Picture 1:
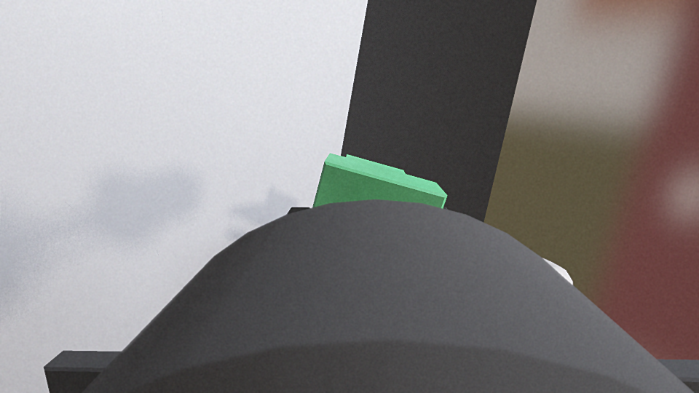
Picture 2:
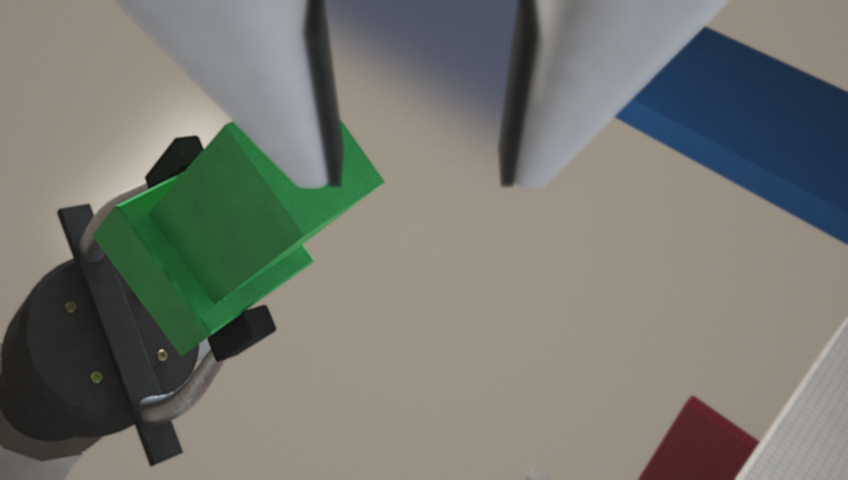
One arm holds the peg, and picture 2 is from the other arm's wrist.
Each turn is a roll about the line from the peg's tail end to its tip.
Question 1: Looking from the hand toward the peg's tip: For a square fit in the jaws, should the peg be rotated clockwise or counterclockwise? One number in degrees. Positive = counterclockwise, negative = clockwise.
+16

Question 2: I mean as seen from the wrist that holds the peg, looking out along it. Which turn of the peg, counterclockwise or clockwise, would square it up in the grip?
Counterclockwise

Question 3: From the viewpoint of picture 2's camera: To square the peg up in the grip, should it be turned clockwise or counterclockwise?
Clockwise
